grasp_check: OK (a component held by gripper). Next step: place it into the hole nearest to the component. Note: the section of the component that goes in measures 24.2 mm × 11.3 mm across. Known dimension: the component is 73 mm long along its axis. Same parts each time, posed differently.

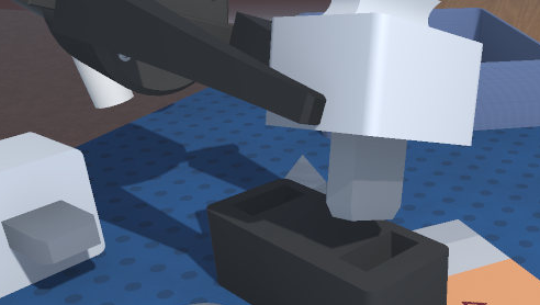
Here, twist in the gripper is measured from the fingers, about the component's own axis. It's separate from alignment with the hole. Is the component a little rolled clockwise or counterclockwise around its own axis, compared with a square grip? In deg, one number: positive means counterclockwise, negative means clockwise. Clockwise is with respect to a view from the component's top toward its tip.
-5
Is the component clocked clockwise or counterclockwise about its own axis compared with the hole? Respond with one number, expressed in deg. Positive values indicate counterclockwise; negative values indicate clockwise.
+1
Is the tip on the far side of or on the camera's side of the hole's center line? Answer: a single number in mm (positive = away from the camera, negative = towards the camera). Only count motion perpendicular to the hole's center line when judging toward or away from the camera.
-0.4

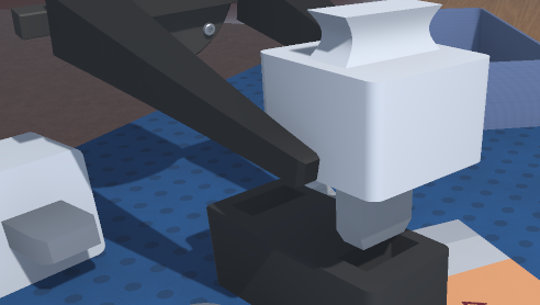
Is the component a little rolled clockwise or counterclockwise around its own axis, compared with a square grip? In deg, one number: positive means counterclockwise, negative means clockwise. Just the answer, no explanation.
0
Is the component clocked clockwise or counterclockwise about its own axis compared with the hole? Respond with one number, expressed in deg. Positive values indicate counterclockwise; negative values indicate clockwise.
0
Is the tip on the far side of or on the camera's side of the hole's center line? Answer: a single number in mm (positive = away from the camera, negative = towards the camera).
-2.5

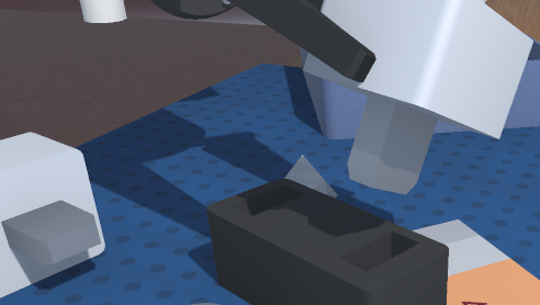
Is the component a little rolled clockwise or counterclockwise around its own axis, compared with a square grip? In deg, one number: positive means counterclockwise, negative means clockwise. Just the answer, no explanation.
-3
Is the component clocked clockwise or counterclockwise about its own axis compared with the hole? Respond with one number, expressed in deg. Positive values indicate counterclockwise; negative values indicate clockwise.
+3
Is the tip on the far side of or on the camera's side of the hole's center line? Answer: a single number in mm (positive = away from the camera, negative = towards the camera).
+0.2
